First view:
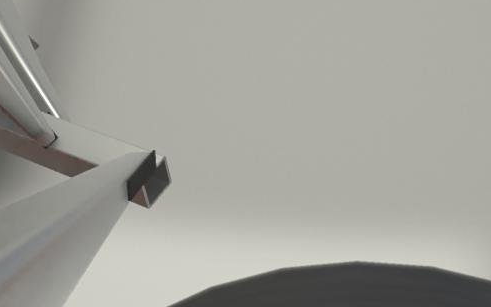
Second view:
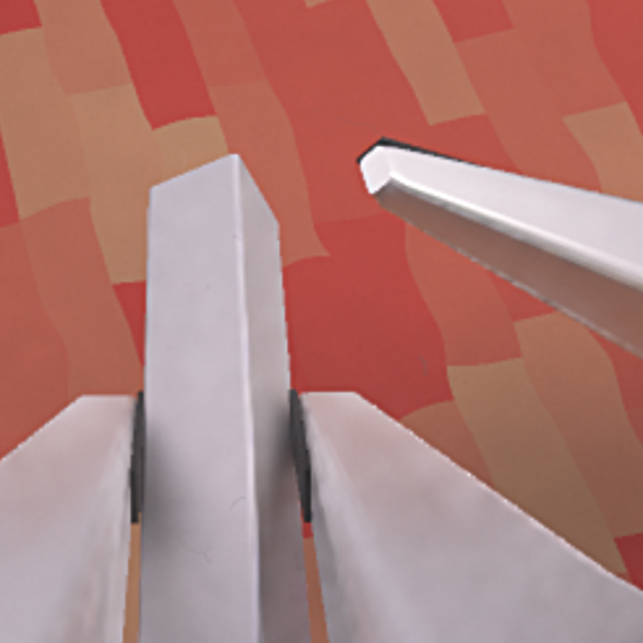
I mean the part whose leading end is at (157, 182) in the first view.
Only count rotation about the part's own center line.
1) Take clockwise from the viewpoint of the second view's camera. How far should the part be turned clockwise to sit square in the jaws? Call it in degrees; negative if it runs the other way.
+25
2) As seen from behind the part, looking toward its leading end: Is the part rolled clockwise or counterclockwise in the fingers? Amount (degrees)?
Counterclockwise, 25 degrees
